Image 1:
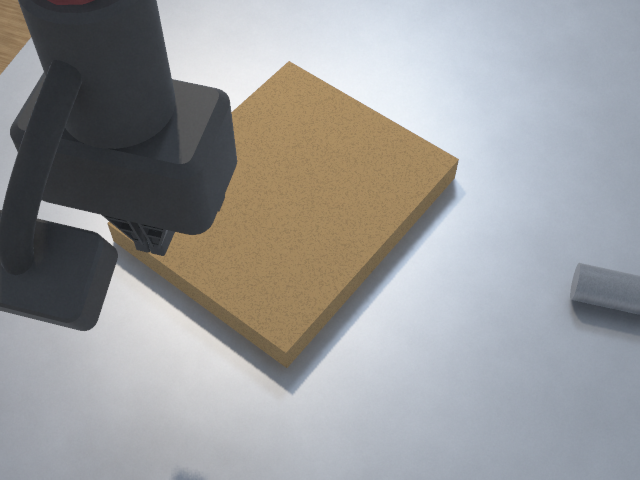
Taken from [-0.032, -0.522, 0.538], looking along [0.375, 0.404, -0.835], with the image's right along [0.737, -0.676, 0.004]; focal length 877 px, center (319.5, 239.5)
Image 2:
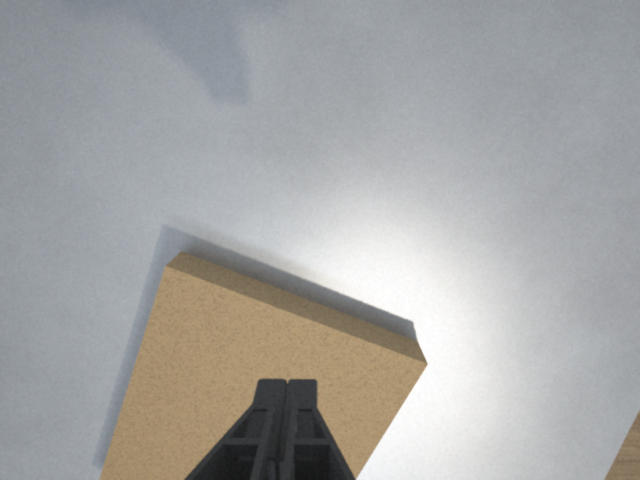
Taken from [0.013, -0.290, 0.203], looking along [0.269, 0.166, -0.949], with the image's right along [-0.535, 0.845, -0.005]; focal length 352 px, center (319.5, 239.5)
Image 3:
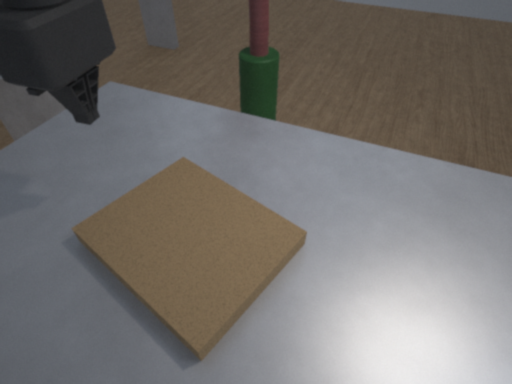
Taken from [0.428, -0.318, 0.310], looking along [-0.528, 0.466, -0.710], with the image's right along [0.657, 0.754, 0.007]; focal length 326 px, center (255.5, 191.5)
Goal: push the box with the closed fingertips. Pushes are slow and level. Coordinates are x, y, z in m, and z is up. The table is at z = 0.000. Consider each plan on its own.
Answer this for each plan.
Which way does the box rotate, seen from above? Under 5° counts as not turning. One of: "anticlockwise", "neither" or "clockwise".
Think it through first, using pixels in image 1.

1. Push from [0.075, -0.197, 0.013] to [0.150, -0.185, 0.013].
Center of mass: [288, 199]
Path: [115, 281] to [190, 211]
Looking along the push, its line passes 0.049 m left of the center of mass.
Pushing on the left turns it clockwise.
Answer: clockwise

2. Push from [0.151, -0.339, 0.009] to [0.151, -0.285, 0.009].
Center of mass: [288, 199]
Path: [334, 352] to [280, 301]
Looking along the push, its line passes 0.060 m left of the center of mass.
Pushing on the left turns it clockwise.
Answer: clockwise

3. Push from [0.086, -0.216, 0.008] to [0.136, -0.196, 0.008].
Center of mass: [288, 199]
Path: [145, 293] to [184, 234]
Looking along the push, its line passes 0.055 m left of the center of mass.
Pushing on the left turns it clockwise.
Answer: clockwise

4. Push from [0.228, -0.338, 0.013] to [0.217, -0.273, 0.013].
Center of mass: [288, 199]
Path: [414, 282] to [339, 233]
Looking along the push, its line passes 0.001 m left of the center of mass.
That leaves almost no lever to turn it.
Answer: neither

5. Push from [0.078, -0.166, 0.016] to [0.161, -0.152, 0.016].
Center of mass: [288, 199]
Path: [92, 248] to [174, 174]
Looking along the push, its line passes 0.079 m left of the center of mass.
Pushing on the left turns it clockwise.
Answer: clockwise
